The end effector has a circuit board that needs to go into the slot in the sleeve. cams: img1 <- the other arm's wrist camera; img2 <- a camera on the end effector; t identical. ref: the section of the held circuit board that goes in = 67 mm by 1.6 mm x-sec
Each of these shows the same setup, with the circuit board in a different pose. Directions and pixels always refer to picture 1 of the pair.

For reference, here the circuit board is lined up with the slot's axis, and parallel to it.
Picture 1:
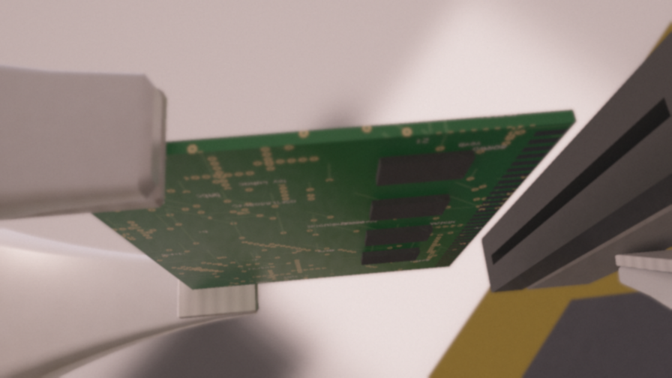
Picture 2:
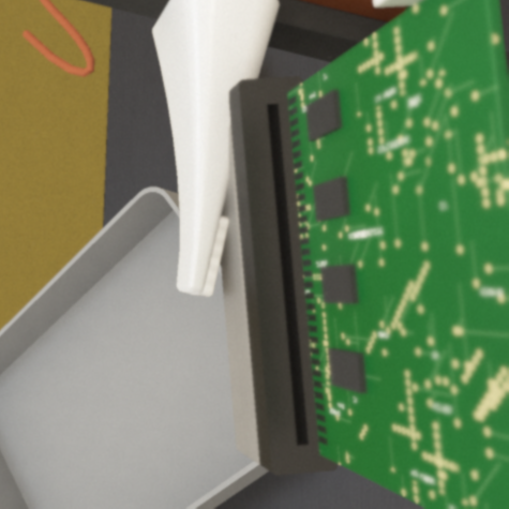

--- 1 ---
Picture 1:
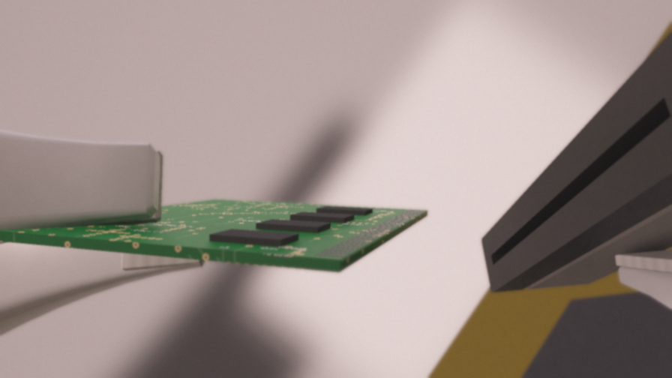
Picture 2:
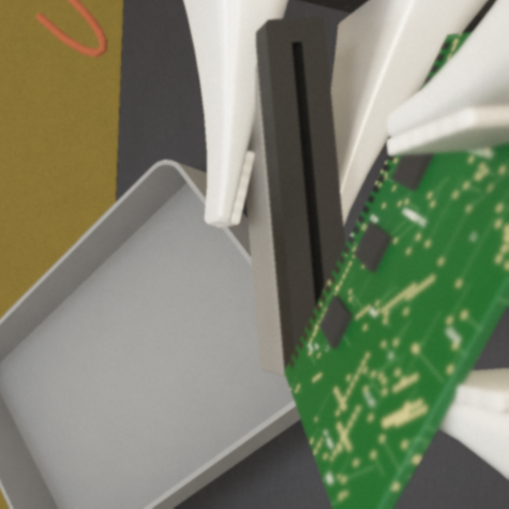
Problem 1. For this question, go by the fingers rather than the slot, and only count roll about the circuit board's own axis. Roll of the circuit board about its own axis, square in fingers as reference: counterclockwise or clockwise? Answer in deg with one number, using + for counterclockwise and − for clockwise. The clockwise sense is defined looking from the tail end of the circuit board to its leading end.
-26
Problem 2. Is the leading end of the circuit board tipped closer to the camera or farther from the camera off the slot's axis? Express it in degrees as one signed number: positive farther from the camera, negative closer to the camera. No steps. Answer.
-20
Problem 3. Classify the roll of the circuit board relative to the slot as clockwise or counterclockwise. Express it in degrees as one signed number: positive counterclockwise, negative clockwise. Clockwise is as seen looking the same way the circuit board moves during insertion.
-24
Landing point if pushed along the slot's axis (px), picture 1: (533, 219)
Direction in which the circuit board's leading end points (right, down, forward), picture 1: [0.95, 0.04, -0.32]
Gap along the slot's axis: 24.0 mm
